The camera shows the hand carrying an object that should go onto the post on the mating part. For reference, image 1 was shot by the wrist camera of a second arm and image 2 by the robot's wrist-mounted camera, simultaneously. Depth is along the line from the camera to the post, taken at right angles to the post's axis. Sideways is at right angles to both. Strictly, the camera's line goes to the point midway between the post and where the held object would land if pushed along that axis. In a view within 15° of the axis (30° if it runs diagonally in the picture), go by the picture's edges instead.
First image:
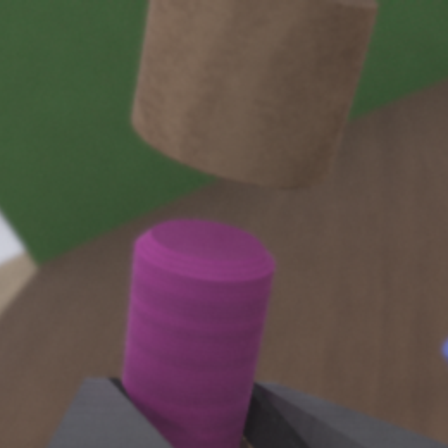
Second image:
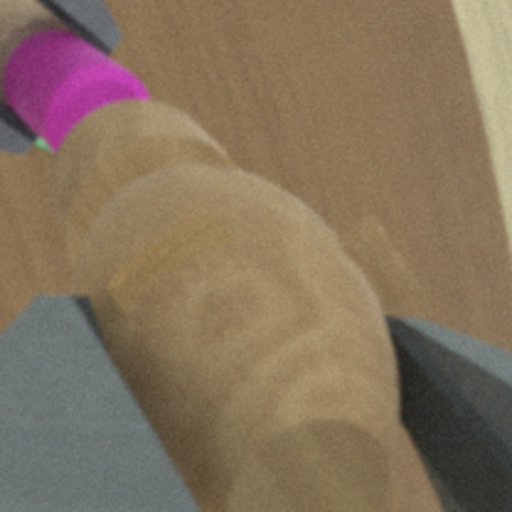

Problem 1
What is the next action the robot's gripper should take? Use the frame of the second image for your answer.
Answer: Tilt the object's rear end 11° right and 3° toward the bottom of the picture, pivoting on its leading end. Shift the object 1.6 mm left and 6.2 mm toward the top of the picture. Then push it straight on.
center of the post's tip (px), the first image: [207, 238]
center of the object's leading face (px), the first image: [232, 141]
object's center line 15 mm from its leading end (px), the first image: [256, 33]
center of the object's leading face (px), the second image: [135, 183]
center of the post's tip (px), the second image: [103, 123]
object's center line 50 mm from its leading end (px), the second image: [209, 310]
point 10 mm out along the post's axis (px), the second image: [124, 141]
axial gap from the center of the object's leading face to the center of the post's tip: 11.9 mm
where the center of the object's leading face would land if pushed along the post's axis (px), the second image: [109, 158]
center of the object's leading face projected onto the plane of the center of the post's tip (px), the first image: [223, 226]
